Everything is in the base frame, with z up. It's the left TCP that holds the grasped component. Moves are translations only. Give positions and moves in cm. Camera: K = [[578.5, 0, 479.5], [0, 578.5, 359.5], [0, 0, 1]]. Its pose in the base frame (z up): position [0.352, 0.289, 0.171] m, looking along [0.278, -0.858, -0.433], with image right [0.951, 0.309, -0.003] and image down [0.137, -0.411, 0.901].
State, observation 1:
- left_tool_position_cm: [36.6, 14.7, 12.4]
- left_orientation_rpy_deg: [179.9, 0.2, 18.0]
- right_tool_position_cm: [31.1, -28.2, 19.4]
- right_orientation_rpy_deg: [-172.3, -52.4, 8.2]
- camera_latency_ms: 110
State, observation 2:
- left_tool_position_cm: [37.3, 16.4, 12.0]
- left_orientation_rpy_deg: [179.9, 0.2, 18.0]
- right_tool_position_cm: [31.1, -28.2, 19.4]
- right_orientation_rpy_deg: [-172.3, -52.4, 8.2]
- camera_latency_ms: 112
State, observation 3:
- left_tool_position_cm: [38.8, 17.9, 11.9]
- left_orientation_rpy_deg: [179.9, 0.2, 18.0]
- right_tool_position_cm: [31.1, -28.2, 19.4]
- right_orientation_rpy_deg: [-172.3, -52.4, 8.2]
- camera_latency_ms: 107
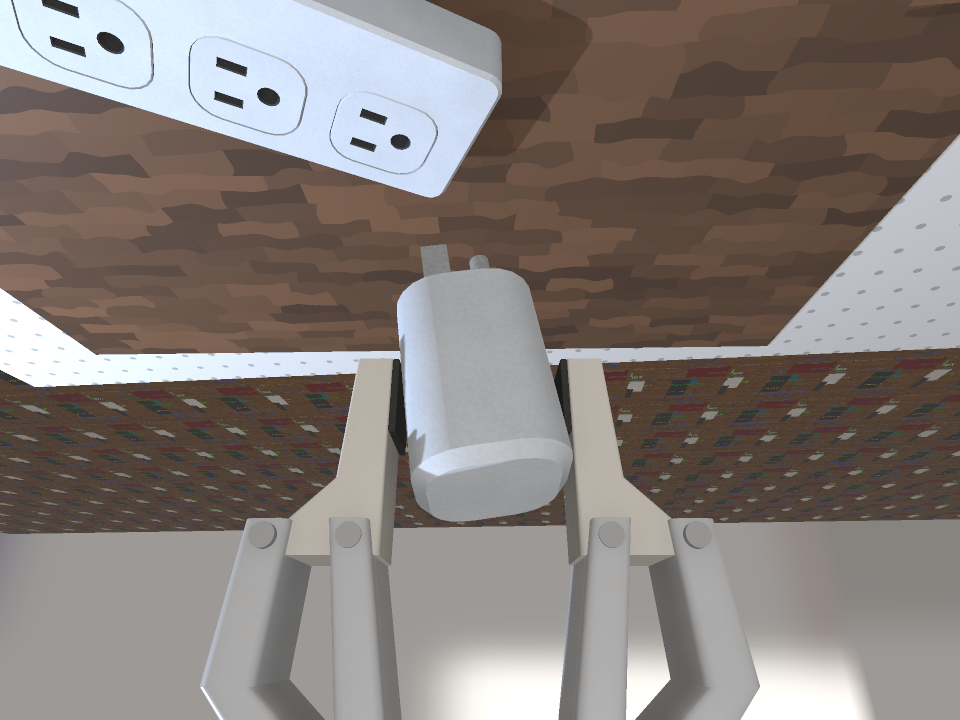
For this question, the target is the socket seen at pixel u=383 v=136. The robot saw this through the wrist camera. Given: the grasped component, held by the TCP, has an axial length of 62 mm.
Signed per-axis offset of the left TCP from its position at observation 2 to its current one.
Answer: [1.5, 1.5, -0.1]

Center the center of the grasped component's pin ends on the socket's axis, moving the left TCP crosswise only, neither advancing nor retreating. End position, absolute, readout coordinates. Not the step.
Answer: [36.9, 15.2, 11.9]
